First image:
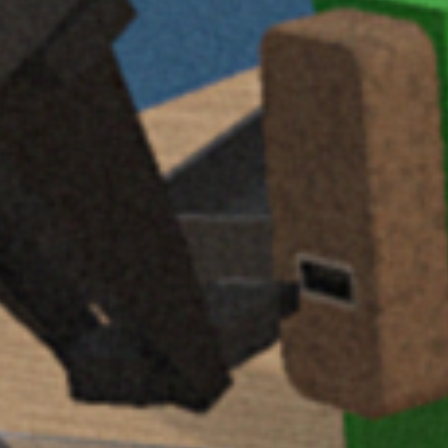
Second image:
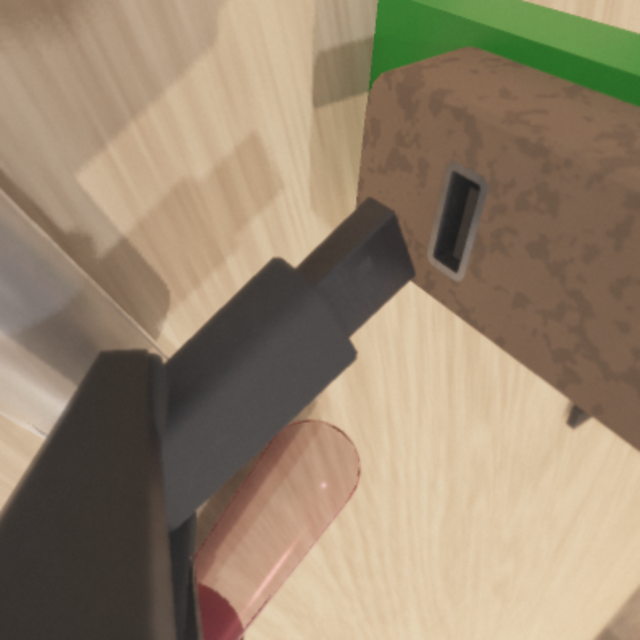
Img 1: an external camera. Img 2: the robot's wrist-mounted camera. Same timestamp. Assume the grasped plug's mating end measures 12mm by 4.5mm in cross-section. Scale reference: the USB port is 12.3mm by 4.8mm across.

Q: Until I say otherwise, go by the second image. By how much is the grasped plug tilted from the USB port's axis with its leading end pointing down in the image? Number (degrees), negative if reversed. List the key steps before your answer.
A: Leading end at (394, 236)
30 mm back along its center line: (213, 410)
If it were straight, that would be at (168, 328)
The difference has a component of 97.8 px down in the image
At about 8.78 px/mm, that's 97.8 / 8.78 = 11.1 mm
Its tail end leans asin(11.1 / 30) = 22° that way, so its leading end points up in the image
=> -22
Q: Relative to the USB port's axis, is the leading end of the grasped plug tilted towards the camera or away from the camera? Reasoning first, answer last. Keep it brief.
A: If it were straight, the grasped plug would be seen about 54° from end-on
It's seen about 72° from end-on
Its tail end leans 72 - 54 = 18° away from the camera, so its leading end points towards the camera
=> Towards
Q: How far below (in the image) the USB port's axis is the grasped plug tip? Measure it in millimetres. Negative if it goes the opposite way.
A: -1.4
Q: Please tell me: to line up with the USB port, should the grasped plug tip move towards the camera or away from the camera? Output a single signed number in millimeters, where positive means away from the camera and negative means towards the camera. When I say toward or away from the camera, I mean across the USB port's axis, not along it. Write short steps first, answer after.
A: The second image: leading end at (394, 236), USB port at (455, 224)
The first image: leading end at (264, 293), USB port at (326, 281)
Let g be the gap along the axis, d the offset away from the second image's camera, and s the offset downward in the second image
s ≈ -1.4 mm
In the second image it looks 6.6 mm out along the axis: 0.75 g + 0.66 d + 0.01 s = 6.6
In the first image it looks 9.3 mm out along the axis: 0.82 g - 0.22 d - 0.53 s = 9.3
Solving: g = 10.1 mm, d = -1.4 mm
=> 1.4
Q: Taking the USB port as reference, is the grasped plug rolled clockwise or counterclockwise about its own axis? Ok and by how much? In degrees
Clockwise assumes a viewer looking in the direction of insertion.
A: 0°
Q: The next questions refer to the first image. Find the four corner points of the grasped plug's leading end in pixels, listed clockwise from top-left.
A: (227, 276), (300, 280), (301, 310), (228, 305)
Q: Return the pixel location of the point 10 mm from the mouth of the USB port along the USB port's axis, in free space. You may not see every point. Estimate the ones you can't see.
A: (273, 296)
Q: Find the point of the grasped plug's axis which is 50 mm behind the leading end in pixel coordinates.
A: (109, 381)
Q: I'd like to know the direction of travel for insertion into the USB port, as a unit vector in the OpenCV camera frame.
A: [0.81, -0.28, 0.52]
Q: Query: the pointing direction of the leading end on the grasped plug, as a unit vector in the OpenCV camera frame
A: [0.45, -0.33, 0.83]
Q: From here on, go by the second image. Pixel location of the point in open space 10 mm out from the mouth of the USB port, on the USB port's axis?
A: (392, 250)
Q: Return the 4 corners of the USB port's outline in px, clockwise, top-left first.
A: (452, 169), (481, 185), (457, 274), (432, 257)
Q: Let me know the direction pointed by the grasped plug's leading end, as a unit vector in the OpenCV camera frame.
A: [0.72, -0.69, -0.08]
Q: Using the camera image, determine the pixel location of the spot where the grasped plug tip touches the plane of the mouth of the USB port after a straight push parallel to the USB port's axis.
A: (459, 210)
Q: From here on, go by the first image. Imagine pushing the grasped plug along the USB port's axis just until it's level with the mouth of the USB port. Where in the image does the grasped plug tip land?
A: (318, 277)
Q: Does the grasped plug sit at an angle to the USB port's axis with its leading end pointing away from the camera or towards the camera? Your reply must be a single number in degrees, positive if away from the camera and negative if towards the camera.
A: 27
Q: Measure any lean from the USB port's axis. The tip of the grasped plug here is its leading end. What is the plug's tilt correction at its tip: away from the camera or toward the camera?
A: The tip needs 27° toward the camera.
